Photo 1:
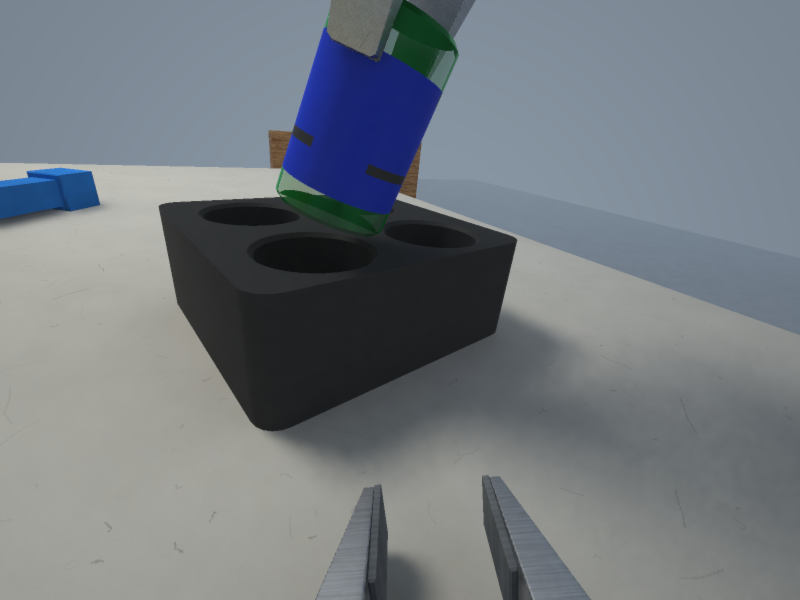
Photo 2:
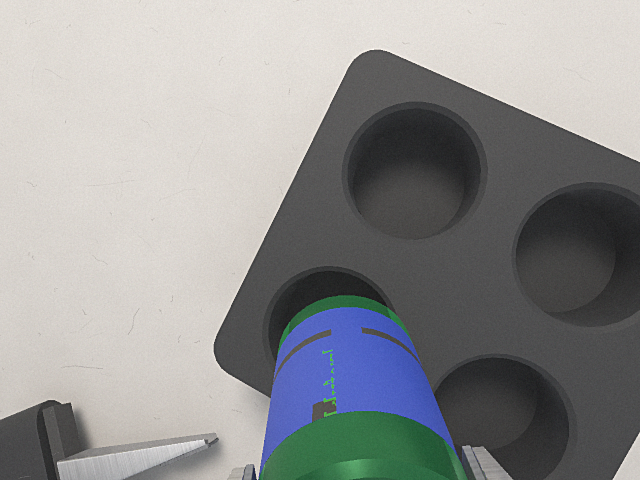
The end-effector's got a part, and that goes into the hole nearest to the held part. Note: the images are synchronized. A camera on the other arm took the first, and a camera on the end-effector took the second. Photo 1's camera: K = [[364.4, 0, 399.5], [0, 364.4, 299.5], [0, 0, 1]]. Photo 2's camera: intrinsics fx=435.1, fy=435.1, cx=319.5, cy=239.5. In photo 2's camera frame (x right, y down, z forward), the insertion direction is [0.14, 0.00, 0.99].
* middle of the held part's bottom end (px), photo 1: (329, 212)
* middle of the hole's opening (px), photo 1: (315, 249)
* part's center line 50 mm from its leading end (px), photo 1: (377, 85)
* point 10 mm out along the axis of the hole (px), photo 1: (314, 225)
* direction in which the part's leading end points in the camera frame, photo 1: [-0.42, 0.83, 0.38]
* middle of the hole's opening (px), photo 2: (329, 335)
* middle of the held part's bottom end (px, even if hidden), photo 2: (344, 353)
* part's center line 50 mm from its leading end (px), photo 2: (358, 471)
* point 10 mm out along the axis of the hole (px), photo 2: (326, 341)
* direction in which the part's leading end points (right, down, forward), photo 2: [-0.01, -0.30, 0.95]
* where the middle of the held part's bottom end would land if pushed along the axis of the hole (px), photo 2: (348, 343)
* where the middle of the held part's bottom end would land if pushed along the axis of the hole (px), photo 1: (329, 246)

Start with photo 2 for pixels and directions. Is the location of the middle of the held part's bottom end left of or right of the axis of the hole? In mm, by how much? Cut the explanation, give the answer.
right, 7.0 mm

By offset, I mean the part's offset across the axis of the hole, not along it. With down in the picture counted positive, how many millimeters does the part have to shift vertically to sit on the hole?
-2.6 mm

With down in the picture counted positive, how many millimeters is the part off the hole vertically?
2.6 mm

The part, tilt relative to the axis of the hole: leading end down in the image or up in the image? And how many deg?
up, 17.4°

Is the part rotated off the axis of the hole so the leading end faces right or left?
left

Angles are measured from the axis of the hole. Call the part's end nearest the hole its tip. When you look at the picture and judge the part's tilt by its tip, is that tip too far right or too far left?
The tip is too far left.

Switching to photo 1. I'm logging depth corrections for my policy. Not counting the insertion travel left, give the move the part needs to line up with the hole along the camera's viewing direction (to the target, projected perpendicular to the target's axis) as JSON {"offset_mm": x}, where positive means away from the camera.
{"offset_mm": -4.4}

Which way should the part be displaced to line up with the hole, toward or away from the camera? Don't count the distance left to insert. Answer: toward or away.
toward

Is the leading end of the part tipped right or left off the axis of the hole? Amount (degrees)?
left, 19.2°

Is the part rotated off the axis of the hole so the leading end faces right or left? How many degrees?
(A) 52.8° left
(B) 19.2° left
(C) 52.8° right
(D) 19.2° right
B
